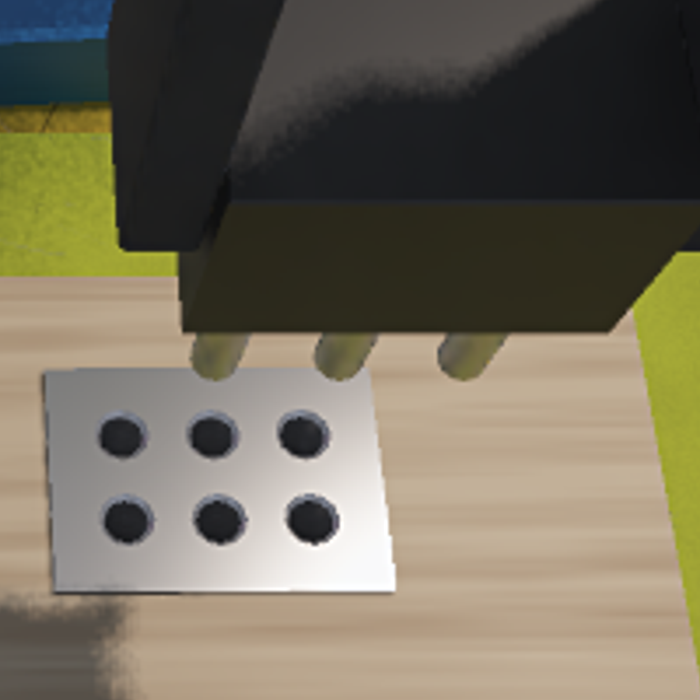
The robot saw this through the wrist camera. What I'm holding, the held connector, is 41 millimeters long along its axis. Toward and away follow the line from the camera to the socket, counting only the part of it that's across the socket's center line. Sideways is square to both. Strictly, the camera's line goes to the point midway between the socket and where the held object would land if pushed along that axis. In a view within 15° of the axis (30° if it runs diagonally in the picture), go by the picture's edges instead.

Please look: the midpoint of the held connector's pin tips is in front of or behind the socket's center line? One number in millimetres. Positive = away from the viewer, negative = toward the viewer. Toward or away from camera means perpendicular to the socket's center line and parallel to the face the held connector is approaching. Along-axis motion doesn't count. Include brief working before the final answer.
Lower end at (331, 303), socket at (216, 476)
Gap along the axis ≈ 61.7 mm
Pushed straight in, it lands at (215, 530)
Its miss has a component of 48.7 px toward the viewer
Scale that way ≈ 7.03 px/mm
Offset = 48.7 / 7.03 = 6.9 mm
Answer: -6.9

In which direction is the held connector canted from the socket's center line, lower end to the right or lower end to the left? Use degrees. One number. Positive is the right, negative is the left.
0

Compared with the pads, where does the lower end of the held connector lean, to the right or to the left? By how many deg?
0°

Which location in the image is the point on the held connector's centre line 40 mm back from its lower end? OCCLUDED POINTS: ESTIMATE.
(451, 68)

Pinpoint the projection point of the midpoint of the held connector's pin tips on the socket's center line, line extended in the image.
(331, 236)

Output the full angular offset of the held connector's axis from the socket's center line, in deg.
1°

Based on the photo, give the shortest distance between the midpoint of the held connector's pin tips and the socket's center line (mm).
7.5 mm
